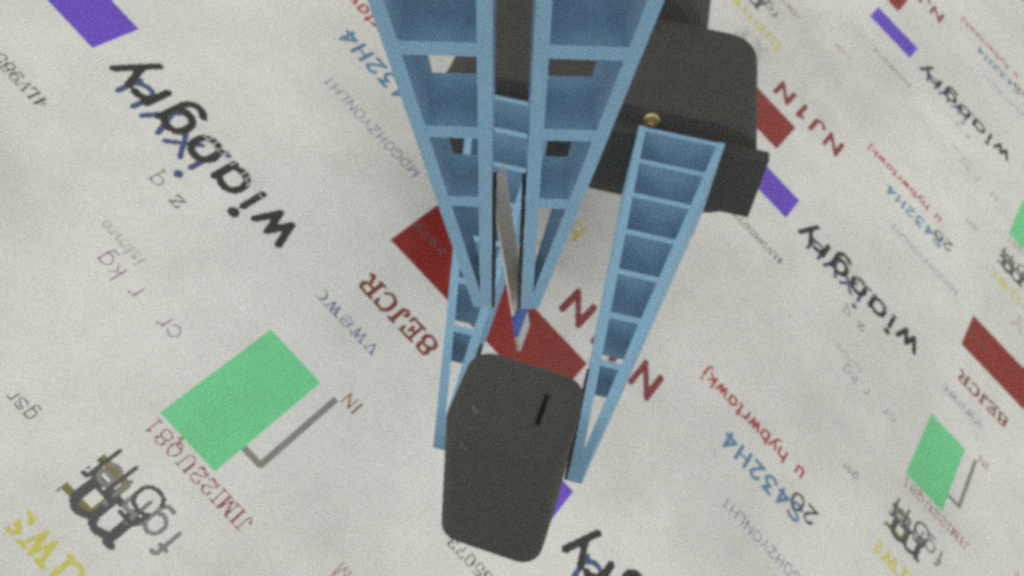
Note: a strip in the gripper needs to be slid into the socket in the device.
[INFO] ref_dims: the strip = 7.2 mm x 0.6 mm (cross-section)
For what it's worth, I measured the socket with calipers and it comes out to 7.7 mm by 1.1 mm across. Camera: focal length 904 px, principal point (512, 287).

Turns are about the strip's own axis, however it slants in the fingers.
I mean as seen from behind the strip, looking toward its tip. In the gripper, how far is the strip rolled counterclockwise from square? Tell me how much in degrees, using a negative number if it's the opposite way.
-15

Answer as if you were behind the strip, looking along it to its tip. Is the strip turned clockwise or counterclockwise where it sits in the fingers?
Clockwise
